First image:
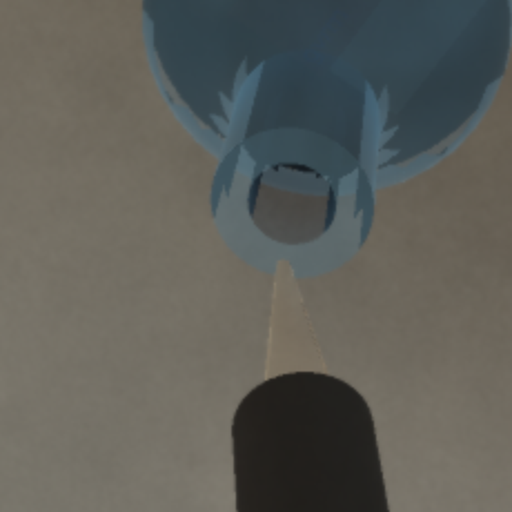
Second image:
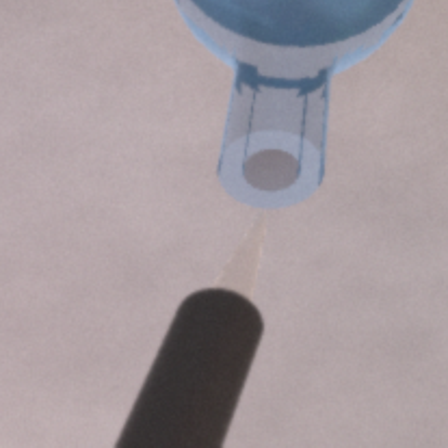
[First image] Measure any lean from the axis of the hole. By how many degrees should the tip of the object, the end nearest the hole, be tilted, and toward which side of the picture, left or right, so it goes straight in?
10° to the right

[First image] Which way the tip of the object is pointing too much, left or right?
It points too much to the left.

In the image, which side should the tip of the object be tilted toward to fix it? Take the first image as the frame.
Right

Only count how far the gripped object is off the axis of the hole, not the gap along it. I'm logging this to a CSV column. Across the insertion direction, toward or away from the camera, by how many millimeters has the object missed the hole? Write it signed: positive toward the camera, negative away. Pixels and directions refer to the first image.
-1.0

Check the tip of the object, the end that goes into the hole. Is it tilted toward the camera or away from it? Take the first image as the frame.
Toward the camera
